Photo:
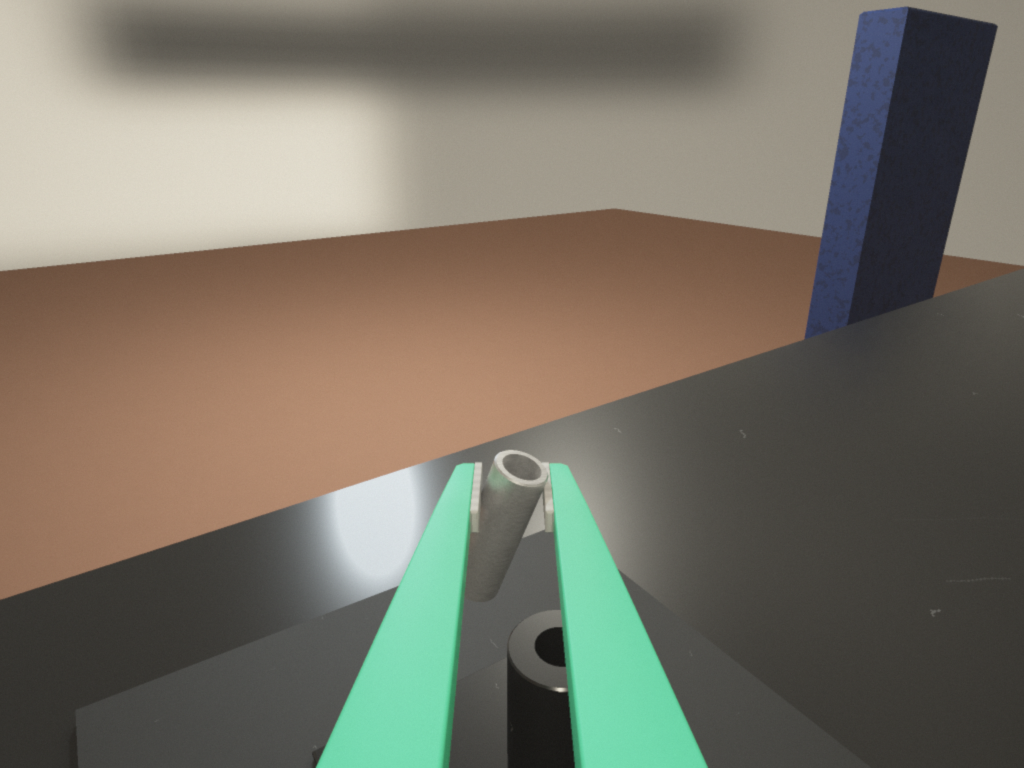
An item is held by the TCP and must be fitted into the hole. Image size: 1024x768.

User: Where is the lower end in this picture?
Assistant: (474, 581)
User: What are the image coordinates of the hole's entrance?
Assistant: (561, 646)
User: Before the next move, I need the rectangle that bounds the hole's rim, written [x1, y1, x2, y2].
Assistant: [534, 626, 589, 667]
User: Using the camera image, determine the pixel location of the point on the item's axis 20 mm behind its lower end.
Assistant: (503, 510)
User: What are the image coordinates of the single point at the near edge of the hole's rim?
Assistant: (563, 667)
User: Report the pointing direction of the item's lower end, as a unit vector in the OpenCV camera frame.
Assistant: [-0.32, 0.83, 0.45]
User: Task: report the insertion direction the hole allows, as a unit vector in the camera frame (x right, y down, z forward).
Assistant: [0.00, 0.93, 0.37]
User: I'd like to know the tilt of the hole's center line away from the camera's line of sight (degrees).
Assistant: 47
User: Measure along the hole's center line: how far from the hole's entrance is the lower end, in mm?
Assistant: 11.9 mm
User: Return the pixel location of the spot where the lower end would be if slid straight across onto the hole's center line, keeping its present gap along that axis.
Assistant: (563, 600)
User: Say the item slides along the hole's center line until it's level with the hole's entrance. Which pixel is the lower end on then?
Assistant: (475, 626)
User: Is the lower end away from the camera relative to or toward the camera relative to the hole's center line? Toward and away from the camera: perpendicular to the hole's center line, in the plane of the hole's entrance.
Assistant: Away
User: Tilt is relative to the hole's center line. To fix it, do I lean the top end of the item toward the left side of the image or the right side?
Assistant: Left side
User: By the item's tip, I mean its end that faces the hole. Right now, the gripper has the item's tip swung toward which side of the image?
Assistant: Left
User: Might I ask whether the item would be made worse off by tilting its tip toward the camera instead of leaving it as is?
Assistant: No
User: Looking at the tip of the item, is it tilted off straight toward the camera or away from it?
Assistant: Away
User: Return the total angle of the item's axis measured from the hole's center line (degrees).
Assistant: 20
